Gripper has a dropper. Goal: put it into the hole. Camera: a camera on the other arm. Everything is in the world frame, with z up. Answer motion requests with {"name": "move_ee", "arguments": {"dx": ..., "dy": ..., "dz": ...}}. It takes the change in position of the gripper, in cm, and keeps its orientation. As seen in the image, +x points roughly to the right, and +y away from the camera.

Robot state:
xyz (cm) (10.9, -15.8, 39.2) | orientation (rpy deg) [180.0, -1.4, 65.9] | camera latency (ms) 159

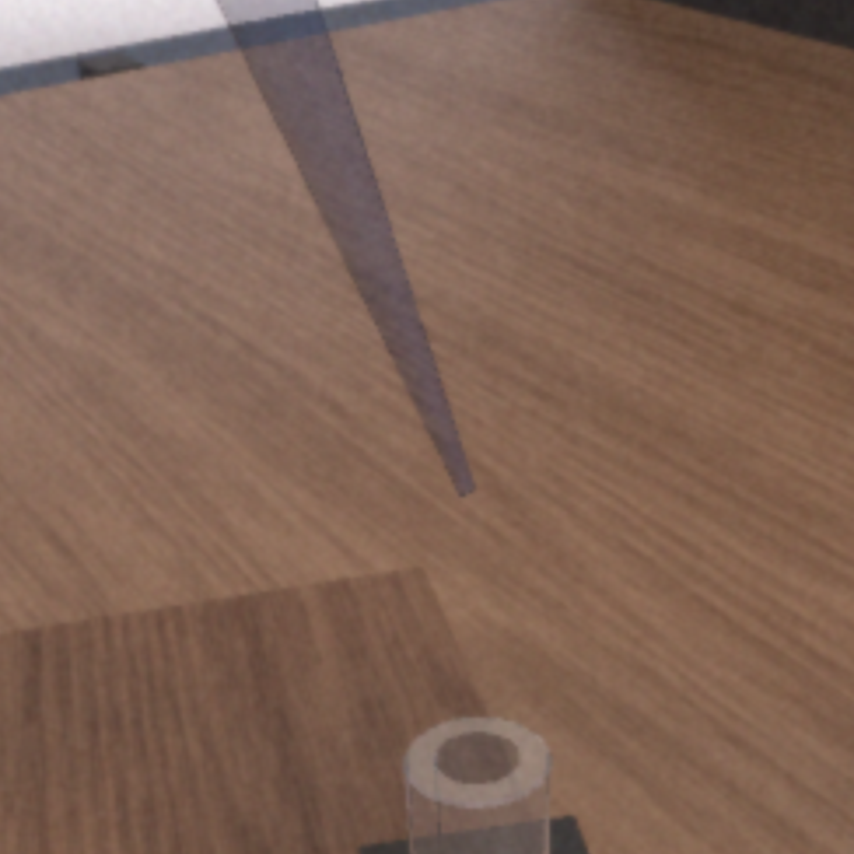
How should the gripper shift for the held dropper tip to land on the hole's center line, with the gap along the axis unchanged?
{"name": "move_ee", "arguments": {"dx": 0.0, "dy": 0.1, "dz": 0.0}}

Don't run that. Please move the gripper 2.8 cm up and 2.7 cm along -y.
{"name": "move_ee", "arguments": {"dx": 0.0, "dy": -2.7, "dz": 2.8}}

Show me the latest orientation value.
[180.0, -1.4, 65.9]
